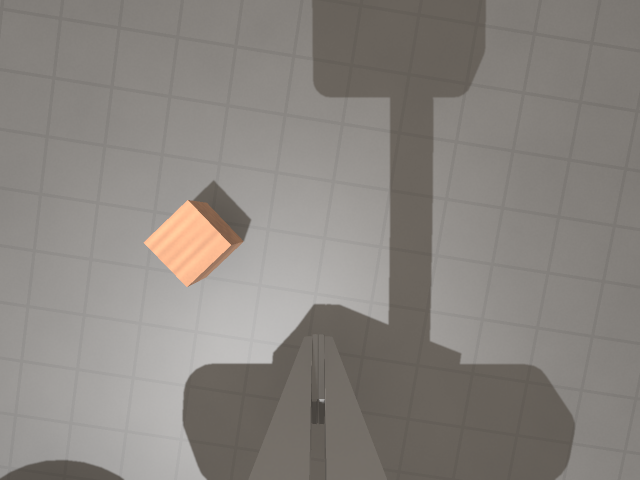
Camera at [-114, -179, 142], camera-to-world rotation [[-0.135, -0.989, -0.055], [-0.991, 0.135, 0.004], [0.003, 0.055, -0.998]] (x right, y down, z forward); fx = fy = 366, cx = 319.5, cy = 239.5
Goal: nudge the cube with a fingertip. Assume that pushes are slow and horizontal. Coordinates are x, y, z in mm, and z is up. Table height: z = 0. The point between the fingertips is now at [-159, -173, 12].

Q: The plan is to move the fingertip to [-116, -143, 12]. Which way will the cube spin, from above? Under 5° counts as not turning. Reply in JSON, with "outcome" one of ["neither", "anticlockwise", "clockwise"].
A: {"outcome": "anticlockwise"}

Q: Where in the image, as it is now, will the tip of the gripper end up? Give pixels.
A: [218, 238]

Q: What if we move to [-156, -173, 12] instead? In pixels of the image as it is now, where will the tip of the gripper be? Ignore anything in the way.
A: [317, 339]
